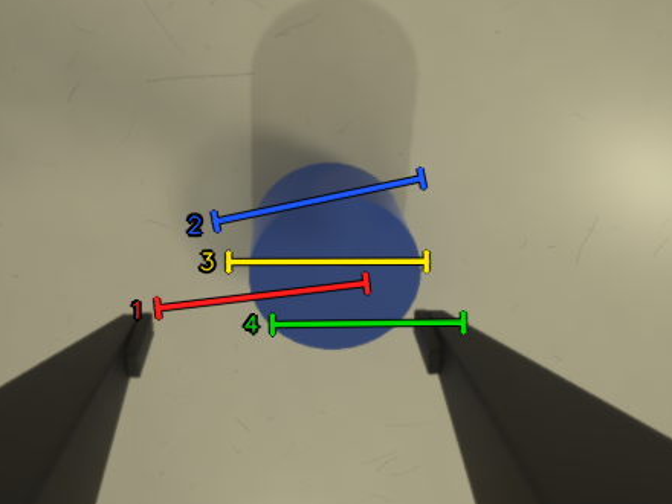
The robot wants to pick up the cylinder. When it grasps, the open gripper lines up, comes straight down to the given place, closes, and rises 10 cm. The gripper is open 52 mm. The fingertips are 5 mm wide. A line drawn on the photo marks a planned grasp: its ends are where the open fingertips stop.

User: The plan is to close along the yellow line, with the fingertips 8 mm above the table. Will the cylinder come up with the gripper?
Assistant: Yes.
